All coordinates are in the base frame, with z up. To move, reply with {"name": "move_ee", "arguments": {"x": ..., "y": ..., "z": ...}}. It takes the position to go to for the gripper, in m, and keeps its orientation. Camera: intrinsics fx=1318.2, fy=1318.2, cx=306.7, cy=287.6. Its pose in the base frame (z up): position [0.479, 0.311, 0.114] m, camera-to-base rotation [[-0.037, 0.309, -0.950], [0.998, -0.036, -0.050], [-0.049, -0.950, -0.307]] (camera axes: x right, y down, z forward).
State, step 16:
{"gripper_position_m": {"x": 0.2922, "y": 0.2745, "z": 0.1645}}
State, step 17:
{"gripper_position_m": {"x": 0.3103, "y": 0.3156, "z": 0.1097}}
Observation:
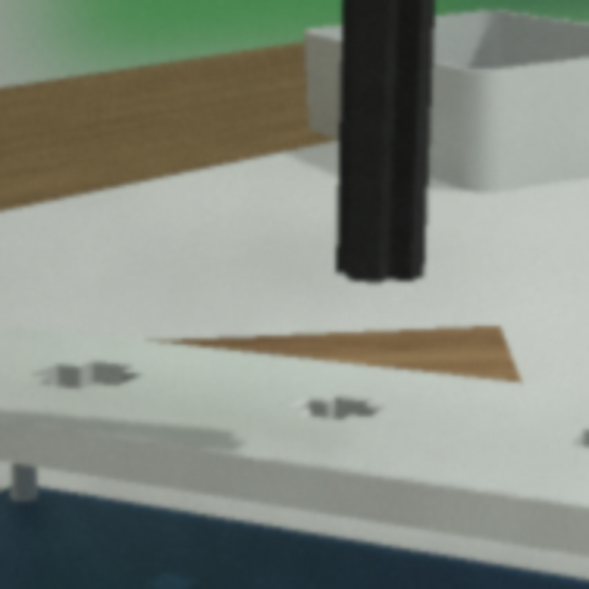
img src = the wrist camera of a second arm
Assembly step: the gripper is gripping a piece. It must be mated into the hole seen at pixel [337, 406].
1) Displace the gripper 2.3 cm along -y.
{"name": "move_ee", "arguments": {"x": 0.3103, "y": 0.2926, "z": 0.1097}}
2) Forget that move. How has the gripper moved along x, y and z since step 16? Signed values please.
{"x": 0.0181, "y": 0.0411, "z": -0.0548}
